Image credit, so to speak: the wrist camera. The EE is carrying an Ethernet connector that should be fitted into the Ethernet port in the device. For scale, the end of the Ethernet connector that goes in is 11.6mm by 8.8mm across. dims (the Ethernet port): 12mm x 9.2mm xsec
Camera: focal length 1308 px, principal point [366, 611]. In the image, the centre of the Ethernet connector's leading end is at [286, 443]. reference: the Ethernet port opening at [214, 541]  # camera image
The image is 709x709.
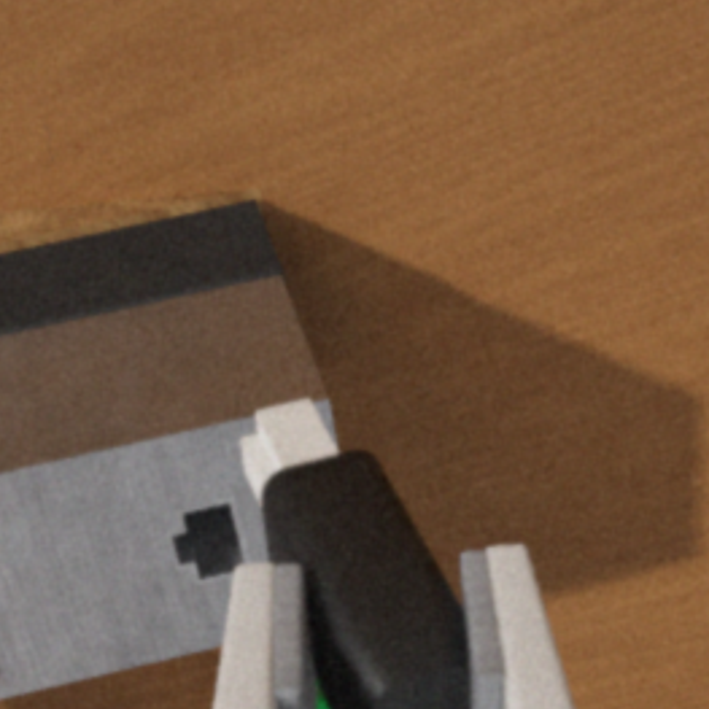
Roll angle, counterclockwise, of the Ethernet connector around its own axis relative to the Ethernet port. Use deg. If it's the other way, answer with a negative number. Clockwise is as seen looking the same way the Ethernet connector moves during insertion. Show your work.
Across its tip, its midline runs from [251, 451] to [320, 434]
Matched to the Ethernet port, that would run from [251, 453] to [320, 433]
So it's rolled about 3° clockwise
Answer: -3

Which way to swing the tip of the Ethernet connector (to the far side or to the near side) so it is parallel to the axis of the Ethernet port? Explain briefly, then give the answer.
Tip at [286, 443]
30 mm back along its center line: [365, 603]
If it were straight, that would be at [332, 588]
The difference has a component of 24.6 px to the far side
At about 7.5 px/mm, that's 24.6 / 7.5 = 3.3 mm
Its tail end leans asin(3.3 / 30) = 6° that way, so its tip points to the near side
Answer: Far side

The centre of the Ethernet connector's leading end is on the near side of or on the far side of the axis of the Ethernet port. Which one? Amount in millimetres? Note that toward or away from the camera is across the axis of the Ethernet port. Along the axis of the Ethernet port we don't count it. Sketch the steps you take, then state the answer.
Tip at [286, 443], Ethernet port at [214, 541]
Gap along the axis ≈ 18.2 mm
Pushed straight in, it lands at [264, 374]
Its miss has a component of 150.8 px to the near side
Scale that way ≈ 6.25 px/mm
Offset = 150.8 / 6.25 = 24.1 mm
Answer: Near side, 24.1 mm

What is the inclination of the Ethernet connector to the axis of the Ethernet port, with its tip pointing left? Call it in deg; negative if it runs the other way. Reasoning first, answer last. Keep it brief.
Tip at [286, 443]
30 mm back along its center line: [365, 603]
If it were straight, that would be at [332, 588]
The difference has a component of 29.8 px right
At about 9.55 px/mm, that's 29.8 / 9.55 = 3.1 mm
Its tail end leans asin(3.1 / 30) = 6° that way, so its tip points left
Answer: 6

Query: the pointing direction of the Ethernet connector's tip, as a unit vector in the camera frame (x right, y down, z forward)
[-0.32, -0.65, 0.69]
